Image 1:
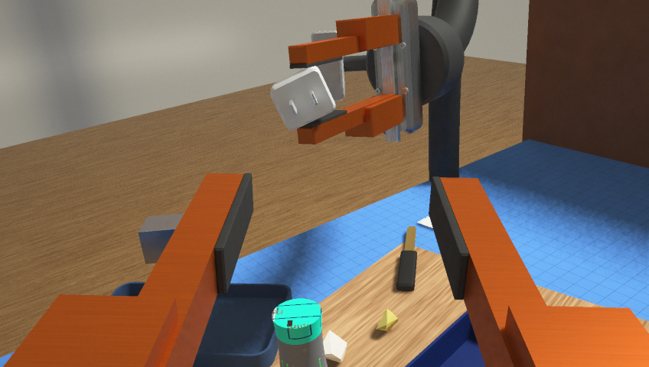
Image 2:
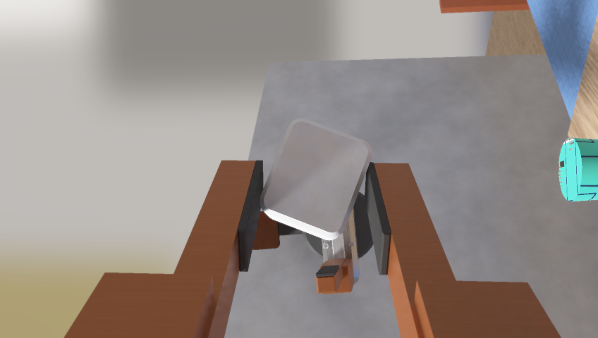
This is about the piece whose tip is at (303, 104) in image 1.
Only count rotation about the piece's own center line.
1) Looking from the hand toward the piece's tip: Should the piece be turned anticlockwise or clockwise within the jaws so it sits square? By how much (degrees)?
20° anticlockwise
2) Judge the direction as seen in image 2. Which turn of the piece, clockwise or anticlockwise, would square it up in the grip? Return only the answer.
Anticlockwise
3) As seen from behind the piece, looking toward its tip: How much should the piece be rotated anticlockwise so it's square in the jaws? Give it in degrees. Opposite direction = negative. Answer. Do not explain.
+20
